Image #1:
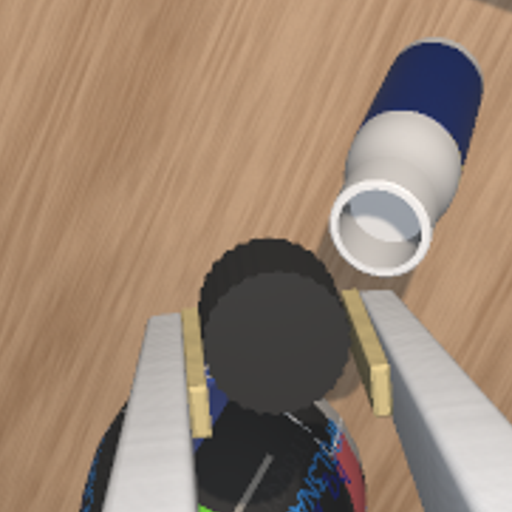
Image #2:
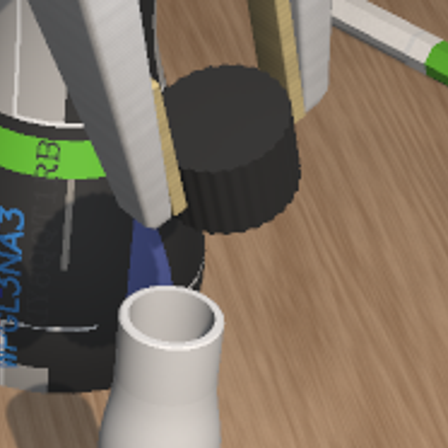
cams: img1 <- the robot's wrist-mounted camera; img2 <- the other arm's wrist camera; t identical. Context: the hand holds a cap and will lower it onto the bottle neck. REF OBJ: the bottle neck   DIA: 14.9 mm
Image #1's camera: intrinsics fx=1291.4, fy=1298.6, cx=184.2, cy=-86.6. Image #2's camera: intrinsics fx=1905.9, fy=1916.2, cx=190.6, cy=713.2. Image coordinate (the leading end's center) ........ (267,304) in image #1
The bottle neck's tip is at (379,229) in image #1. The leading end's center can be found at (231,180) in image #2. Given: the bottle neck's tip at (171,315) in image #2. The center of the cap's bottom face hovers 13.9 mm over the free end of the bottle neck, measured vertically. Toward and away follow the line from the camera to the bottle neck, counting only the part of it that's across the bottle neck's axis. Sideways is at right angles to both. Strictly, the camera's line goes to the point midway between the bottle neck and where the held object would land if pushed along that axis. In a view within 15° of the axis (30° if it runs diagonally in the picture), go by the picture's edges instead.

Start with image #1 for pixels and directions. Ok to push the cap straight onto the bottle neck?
Not yet. Swing the cap's back end 17 deg left and 11 deg to the far side, pivoting on its leading end. Move the cap 9.8 mm right and 11.1 mm to the near side. Then push it straight on.
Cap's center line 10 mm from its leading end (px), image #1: (275,336)
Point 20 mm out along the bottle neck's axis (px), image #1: (354,292)
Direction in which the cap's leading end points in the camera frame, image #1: [-0.04, -0.12, 0.99]
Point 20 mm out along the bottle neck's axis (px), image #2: (184,189)
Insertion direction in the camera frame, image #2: [-0.09, 0.67, 0.73]
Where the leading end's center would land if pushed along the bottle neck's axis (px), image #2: (221,265)
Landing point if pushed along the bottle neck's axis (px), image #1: (290,261)
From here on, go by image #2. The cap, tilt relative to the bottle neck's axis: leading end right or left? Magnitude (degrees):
13 deg right
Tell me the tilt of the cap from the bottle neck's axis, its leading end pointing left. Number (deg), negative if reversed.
-13
